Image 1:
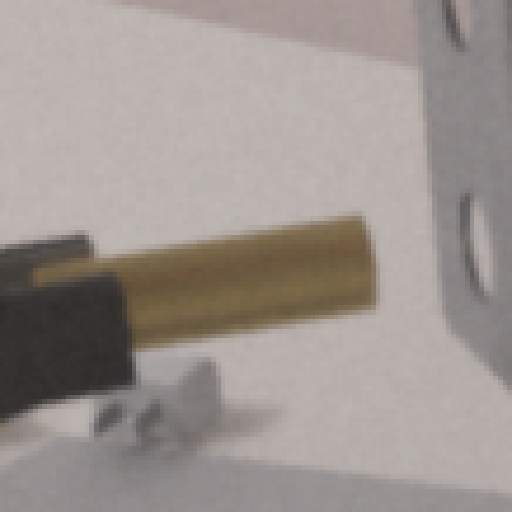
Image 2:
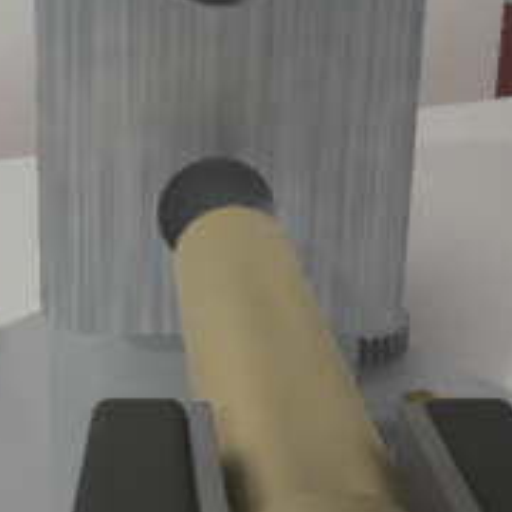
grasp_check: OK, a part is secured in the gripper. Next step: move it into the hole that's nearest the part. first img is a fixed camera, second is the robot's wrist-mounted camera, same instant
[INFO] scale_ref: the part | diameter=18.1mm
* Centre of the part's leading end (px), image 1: (366, 262)
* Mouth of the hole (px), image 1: (475, 248)
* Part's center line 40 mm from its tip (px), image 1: (155, 298)
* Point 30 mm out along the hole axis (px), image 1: (320, 275)
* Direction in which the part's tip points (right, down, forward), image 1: [0.97, -0.20, 0.17]
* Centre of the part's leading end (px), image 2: (232, 262)
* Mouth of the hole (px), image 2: (216, 214)
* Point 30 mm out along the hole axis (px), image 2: (240, 296)
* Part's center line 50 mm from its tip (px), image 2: (302, 494)
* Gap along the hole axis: 21.1 mm
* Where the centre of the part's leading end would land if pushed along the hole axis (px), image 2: (216, 208)
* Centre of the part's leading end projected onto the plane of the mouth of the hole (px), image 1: (475, 243)
